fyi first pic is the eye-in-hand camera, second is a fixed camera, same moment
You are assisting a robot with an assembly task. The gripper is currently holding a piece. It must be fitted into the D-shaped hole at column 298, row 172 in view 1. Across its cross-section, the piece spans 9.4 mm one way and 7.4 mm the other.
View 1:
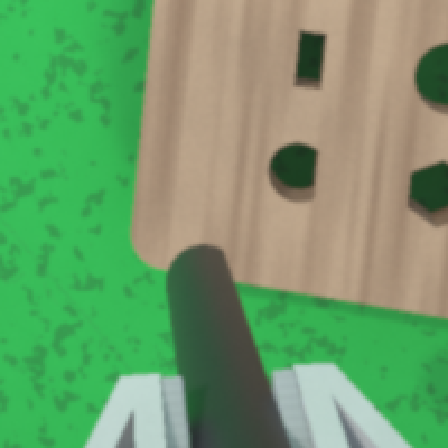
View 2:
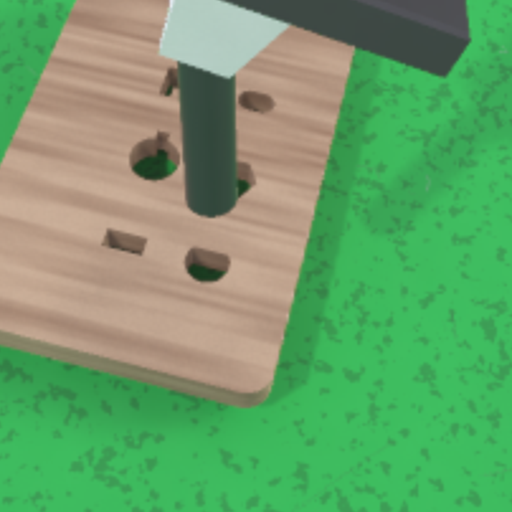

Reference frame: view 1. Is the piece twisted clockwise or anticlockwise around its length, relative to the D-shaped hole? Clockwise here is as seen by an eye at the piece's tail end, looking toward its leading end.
Anticlockwise
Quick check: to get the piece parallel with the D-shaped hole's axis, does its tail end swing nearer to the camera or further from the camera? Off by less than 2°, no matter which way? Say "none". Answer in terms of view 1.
Further
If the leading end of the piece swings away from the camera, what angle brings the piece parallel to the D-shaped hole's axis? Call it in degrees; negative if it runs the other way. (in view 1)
-6.2
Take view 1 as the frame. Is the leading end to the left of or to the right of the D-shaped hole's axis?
Left
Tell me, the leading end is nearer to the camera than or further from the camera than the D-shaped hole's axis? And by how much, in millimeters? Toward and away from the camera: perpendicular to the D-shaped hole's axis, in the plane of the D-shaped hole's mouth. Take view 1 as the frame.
Further, 3.0 mm
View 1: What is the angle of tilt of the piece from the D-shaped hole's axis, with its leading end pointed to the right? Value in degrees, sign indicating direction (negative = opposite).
-9.2
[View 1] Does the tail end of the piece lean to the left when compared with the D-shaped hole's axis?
No
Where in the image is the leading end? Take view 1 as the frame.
(203, 283)
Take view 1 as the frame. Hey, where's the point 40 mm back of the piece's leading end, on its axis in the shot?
(240, 430)
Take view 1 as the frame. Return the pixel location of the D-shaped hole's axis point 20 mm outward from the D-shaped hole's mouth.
(297, 213)
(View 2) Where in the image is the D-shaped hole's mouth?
(207, 262)
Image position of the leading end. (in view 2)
(211, 198)
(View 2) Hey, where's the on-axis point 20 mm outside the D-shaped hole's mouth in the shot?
(209, 212)
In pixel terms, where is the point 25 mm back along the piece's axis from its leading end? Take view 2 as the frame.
(207, 96)
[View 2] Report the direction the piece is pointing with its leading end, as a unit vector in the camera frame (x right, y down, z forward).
[0.01, 0.78, 0.63]
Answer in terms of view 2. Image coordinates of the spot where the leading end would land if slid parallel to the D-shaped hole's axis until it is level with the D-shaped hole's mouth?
(205, 311)
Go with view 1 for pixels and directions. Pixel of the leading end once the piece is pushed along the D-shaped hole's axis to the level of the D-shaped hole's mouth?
(228, 178)
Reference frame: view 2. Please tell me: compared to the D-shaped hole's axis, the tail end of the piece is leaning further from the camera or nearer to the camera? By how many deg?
Further, 10.4°
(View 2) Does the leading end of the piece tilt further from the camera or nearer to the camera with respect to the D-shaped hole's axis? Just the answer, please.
Nearer
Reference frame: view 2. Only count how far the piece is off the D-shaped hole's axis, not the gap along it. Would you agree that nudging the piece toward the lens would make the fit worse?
Yes
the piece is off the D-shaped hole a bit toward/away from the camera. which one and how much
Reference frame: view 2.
toward, 11.3 mm
